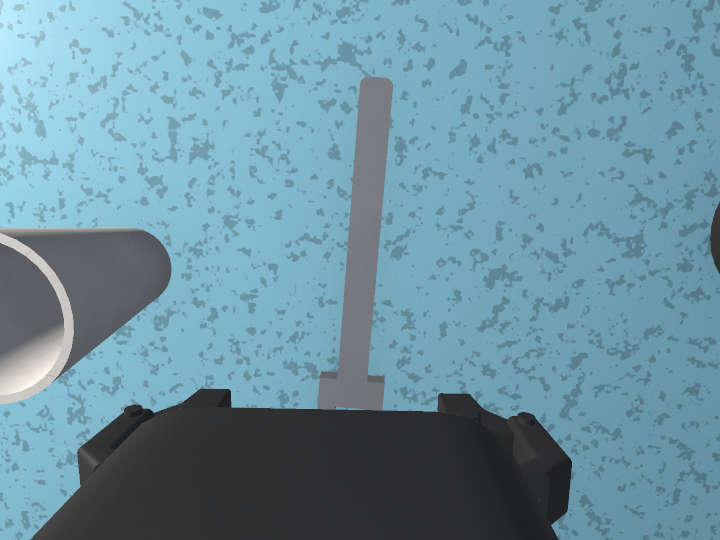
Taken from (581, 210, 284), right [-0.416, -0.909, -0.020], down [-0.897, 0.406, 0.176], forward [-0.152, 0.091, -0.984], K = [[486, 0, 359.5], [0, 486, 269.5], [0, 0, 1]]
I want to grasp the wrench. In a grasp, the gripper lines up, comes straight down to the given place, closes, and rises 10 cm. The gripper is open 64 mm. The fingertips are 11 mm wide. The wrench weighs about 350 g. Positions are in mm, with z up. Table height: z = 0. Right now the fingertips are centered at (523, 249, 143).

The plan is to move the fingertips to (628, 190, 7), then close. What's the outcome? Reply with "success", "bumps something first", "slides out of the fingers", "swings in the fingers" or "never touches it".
swings in the fingers

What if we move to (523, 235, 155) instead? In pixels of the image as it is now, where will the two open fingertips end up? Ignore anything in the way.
(261, 406) and (486, 411)

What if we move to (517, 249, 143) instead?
(240, 423) and (445, 427)

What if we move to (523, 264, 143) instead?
(189, 424) and (393, 428)

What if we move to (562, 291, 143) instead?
(52, 350) and (260, 353)

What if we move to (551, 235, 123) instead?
(246, 294) and (434, 296)

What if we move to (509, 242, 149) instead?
(268, 445) and (481, 449)

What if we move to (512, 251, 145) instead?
(239, 442) and (444, 446)
